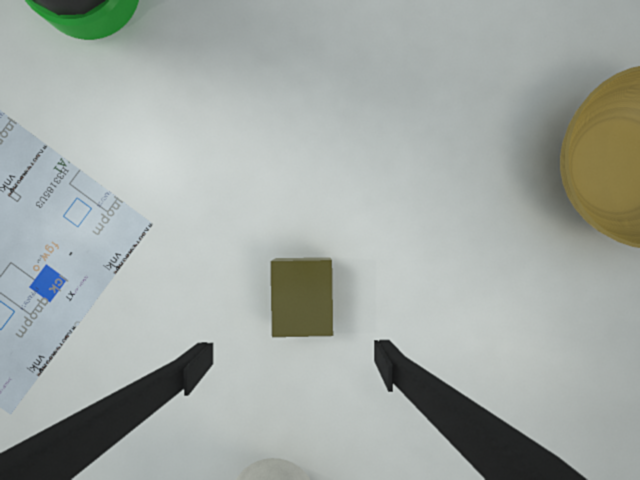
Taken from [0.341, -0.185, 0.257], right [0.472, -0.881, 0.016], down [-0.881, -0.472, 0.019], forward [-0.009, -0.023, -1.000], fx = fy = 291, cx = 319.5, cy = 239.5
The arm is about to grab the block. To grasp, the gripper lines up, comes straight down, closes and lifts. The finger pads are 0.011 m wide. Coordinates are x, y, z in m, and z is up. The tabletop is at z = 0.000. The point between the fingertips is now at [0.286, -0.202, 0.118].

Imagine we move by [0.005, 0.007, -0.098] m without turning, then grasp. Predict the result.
It's held firmly, and lifts cleanly.

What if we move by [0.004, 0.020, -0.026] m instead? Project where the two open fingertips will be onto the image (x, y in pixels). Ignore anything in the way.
[201, 310] and [336, 309]

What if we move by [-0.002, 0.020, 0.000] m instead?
[175, 336] and [335, 334]
